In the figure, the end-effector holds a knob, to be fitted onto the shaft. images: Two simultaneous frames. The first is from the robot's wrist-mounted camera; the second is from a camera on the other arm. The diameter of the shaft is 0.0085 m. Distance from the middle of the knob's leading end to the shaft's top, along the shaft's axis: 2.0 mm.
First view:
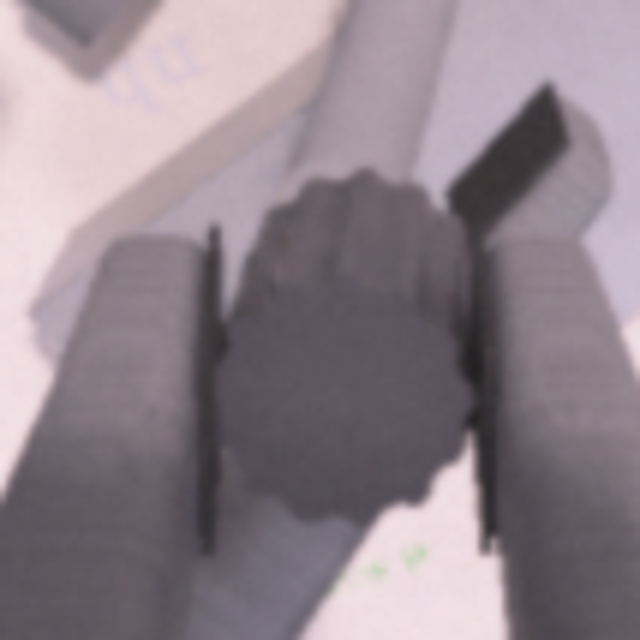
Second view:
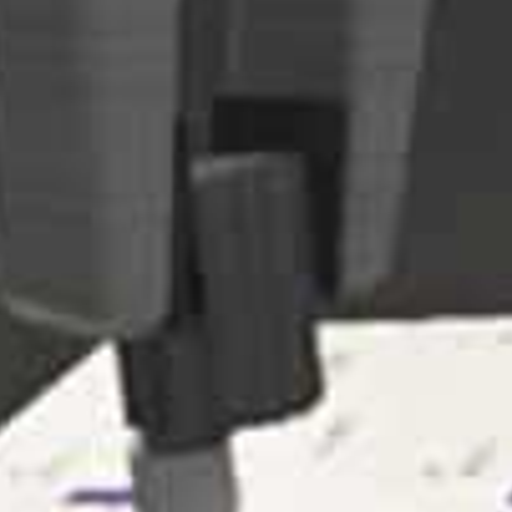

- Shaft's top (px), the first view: [336, 219]
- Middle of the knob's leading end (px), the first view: [362, 282]
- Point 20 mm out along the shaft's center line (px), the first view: [290, 362]
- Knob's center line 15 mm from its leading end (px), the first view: [344, 380]
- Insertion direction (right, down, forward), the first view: [0.13, -0.22, 0.97]
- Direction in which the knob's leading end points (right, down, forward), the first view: [0.08, -0.17, 0.98]
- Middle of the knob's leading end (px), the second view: [224, 412]
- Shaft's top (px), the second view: [177, 438]
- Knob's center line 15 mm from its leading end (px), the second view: [200, 214]
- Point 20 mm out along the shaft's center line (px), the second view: [144, 180]
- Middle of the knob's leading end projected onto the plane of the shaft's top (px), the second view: [227, 437]
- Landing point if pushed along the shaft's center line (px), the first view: [366, 269]

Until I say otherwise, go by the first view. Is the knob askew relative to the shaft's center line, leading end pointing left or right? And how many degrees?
Left, 2°

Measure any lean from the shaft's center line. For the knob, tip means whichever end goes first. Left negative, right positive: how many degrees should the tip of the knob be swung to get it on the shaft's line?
2°

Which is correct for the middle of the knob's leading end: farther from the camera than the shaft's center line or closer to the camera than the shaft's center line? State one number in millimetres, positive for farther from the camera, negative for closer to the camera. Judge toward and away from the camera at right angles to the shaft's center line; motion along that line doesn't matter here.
+2.8

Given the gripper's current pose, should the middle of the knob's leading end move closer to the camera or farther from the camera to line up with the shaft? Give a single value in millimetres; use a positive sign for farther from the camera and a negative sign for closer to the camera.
-2.8

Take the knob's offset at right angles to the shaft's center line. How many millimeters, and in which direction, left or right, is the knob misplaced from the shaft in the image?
2.8 mm, right

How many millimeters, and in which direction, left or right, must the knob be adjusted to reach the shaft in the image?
2.8 mm, left

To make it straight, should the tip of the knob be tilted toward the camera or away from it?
The tip should be tilted 4° toward the camera.

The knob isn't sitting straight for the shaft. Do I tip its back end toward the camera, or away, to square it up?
Away

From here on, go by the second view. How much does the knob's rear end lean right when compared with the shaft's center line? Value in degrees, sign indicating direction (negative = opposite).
0

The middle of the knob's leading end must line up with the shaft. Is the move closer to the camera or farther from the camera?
Farther

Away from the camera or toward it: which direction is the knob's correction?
Away from the camera.
